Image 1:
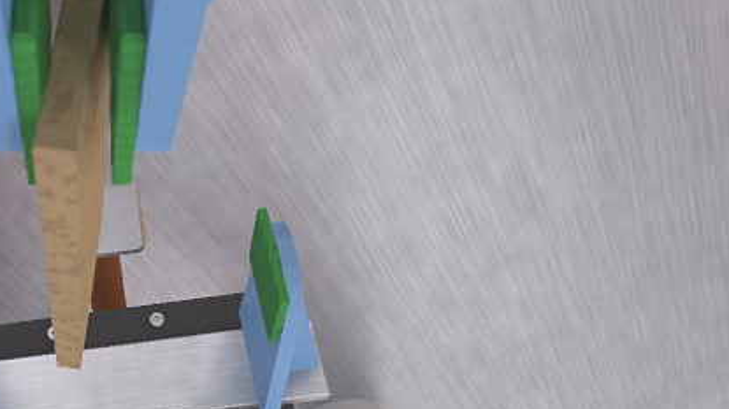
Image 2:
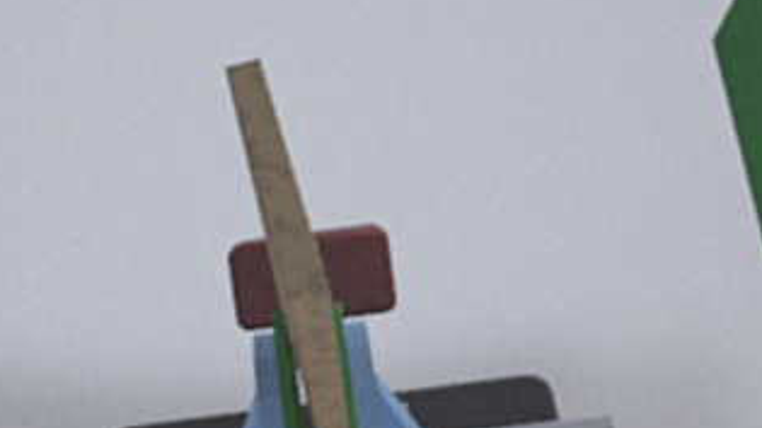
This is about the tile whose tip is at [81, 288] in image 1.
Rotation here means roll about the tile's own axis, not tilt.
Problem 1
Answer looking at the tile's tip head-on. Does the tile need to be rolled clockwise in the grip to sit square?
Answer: Yes
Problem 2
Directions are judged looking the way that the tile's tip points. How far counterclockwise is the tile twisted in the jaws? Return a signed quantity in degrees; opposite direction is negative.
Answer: -8
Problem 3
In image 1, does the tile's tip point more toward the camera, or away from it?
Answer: Away
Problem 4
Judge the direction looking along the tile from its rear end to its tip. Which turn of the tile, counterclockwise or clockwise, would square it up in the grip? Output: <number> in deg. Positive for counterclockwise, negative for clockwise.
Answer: 8
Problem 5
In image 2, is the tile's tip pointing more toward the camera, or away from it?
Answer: Toward
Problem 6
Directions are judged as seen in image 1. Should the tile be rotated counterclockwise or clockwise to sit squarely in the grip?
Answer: Counterclockwise
